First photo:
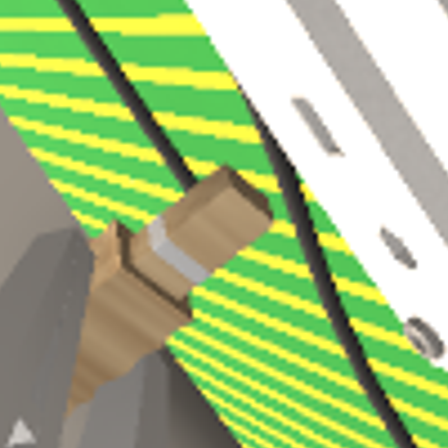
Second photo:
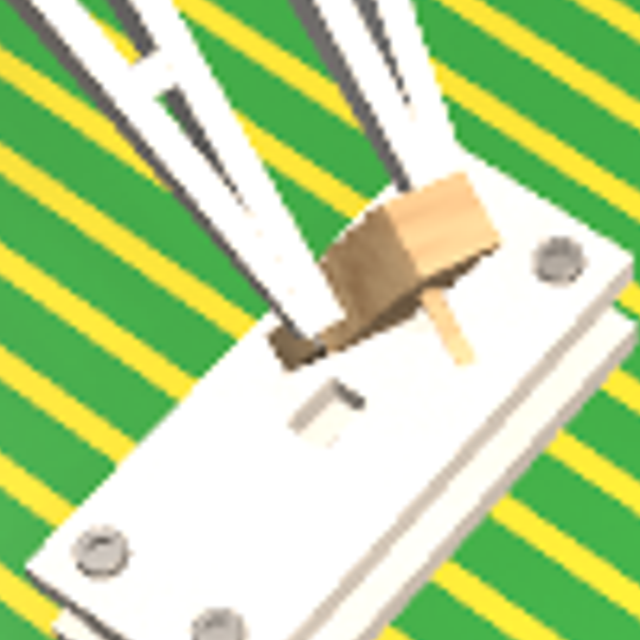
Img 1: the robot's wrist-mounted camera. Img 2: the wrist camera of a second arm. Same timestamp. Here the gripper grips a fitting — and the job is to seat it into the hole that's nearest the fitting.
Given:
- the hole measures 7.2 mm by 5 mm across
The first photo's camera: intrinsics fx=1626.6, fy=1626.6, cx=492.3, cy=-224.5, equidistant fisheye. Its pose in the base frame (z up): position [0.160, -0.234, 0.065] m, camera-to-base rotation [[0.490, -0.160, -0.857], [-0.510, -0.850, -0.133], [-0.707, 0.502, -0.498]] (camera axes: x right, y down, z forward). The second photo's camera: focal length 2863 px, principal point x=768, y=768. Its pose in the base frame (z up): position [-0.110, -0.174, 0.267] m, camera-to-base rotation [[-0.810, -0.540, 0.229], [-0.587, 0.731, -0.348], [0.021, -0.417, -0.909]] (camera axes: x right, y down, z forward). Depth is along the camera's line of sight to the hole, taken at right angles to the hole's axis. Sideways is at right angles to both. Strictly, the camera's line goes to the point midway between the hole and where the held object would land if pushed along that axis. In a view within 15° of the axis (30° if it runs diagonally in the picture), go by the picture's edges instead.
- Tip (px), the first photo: x=250, y=192
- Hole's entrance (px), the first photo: x=316, y=127
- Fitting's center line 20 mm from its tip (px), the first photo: x=101, y=311
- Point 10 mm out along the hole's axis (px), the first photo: x=238, y=187
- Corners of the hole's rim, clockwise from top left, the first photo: x=286, y=97, x=306, y=98, x=345, y=157, x=325, y=155
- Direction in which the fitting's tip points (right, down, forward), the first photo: [0.77, -0.64, -0.03]
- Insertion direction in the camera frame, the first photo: [0.71, -0.50, 0.50]
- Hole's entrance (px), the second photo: x=327, y=412
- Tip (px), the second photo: x=301, y=343
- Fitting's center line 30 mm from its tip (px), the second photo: x=428, y=235
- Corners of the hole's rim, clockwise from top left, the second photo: x=330, y=375, x=368, y=400, x=323, y=449, x=285, y=423
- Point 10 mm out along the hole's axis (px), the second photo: x=315, y=358
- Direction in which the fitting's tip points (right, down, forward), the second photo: [-0.52, 0.20, 0.83]
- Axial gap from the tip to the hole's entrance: 9.9 mm
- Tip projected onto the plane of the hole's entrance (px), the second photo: x=313, y=397
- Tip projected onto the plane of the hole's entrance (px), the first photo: x=328, y=132

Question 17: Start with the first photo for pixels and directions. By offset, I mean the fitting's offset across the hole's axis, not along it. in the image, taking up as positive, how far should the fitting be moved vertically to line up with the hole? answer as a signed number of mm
+1.1 mm

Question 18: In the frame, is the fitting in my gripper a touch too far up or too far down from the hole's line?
down

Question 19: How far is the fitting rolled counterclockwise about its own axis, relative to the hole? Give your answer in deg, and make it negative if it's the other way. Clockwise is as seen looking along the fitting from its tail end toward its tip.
-17

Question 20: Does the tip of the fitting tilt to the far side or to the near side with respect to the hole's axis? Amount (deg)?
Near side, 32°

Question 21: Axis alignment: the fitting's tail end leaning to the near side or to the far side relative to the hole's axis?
Far side

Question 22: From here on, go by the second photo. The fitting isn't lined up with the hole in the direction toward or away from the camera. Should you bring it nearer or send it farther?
Nearer

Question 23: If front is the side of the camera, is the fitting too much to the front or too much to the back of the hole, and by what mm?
Too much to the back, 2.1 mm.
